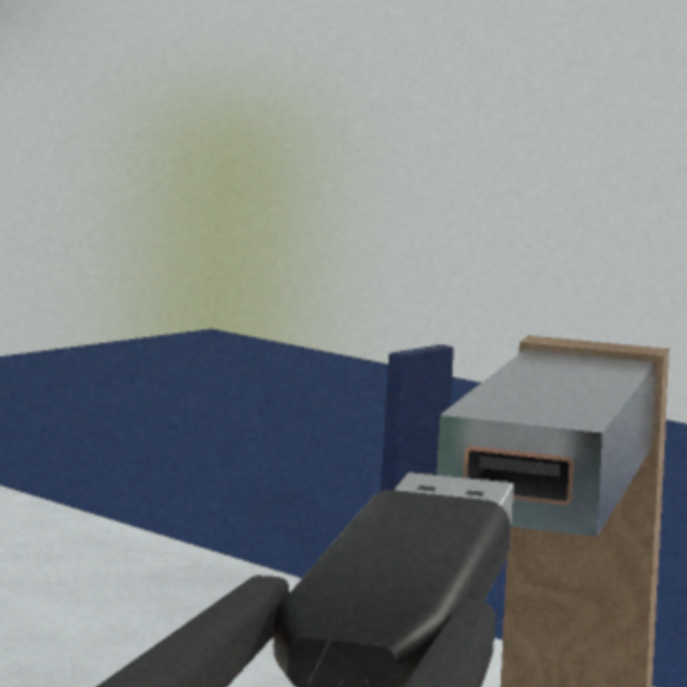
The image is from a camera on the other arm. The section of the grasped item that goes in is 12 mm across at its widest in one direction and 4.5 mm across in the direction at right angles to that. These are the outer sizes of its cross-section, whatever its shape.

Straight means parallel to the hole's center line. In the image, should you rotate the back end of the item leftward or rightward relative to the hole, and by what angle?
Leftward, 3.1°
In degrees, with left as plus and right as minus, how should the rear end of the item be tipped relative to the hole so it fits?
+3.1°
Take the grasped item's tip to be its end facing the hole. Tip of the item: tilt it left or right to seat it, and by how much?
Right by 3.1°
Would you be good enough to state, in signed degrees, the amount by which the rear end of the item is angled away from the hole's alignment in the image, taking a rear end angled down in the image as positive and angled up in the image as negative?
+1.5°
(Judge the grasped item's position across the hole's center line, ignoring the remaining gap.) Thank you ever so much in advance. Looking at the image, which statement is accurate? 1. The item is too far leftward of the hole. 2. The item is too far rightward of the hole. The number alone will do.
1
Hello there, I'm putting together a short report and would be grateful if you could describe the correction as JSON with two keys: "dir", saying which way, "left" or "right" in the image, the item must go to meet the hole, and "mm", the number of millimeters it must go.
{"dir": "right", "mm": 4}
